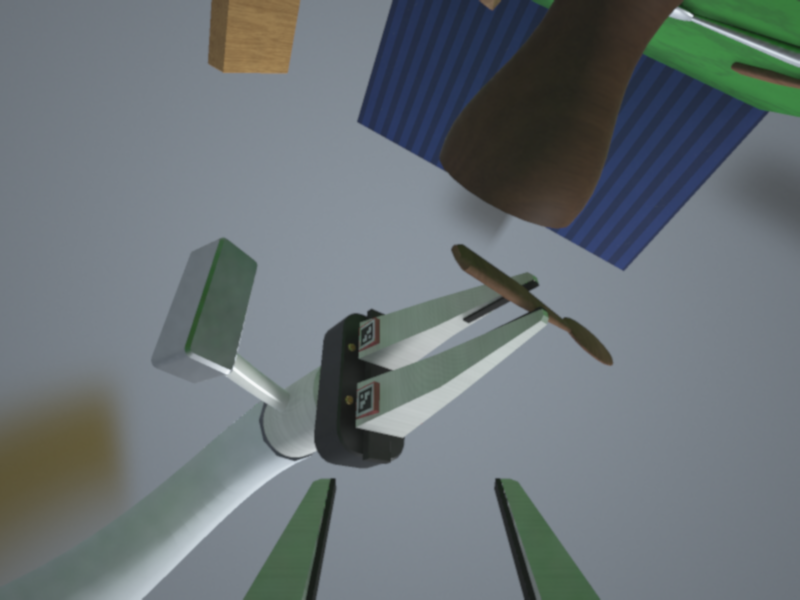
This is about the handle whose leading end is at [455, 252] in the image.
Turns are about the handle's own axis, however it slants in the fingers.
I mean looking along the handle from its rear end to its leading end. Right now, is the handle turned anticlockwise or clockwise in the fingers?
clockwise
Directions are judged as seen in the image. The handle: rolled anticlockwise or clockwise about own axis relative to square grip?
anticlockwise
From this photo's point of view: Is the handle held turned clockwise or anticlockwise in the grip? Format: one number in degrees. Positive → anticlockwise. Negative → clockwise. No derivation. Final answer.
15
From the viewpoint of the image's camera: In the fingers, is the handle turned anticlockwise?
yes
